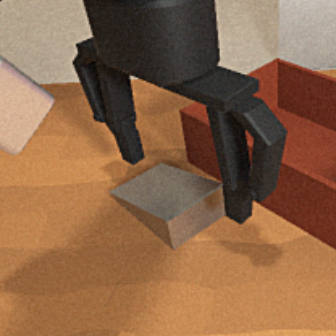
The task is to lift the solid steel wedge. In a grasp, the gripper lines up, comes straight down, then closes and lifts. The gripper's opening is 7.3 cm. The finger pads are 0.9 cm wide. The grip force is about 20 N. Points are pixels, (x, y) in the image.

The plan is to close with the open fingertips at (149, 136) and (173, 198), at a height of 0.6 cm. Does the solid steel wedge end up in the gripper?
No.
